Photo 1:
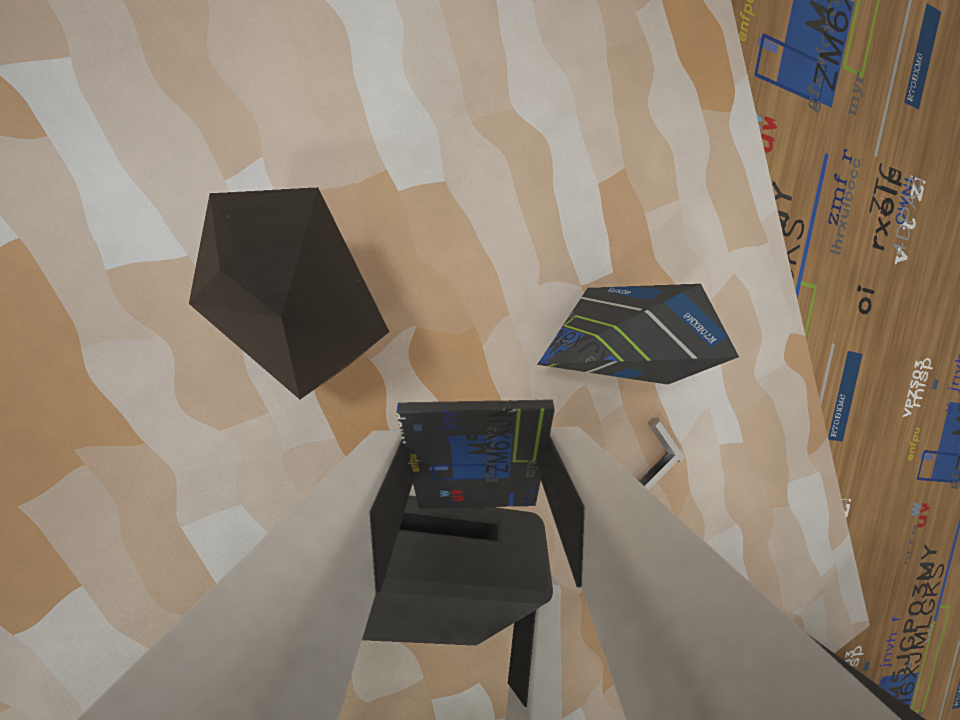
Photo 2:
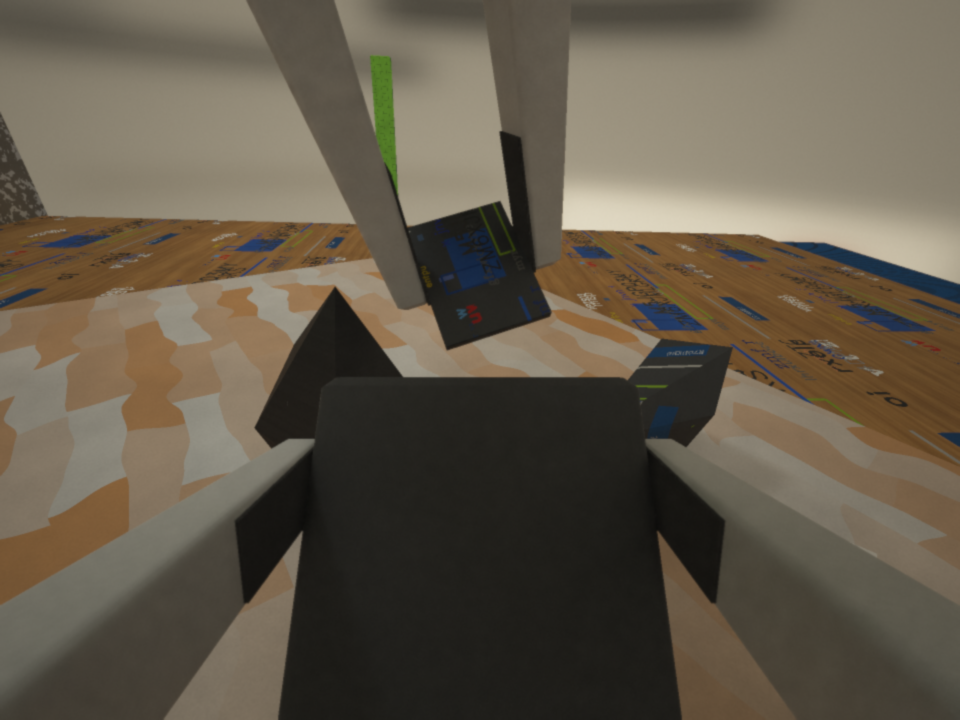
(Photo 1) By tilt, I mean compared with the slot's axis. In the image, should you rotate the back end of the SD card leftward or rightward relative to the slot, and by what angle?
Rightward, 20°
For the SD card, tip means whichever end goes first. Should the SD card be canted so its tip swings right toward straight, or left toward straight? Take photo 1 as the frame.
Left
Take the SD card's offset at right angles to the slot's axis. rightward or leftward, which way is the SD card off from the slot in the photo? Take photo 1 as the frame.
rightward
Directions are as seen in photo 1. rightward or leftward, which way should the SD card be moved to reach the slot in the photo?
leftward
